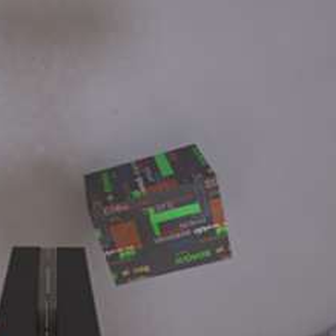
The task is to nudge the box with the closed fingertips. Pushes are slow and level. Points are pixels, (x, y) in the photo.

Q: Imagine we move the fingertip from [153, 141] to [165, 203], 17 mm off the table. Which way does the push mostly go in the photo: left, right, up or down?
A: down

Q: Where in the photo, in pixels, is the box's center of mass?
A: [155, 215]

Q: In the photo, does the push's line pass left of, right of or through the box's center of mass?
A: Right of it

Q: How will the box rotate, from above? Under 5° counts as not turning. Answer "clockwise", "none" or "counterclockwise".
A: clockwise
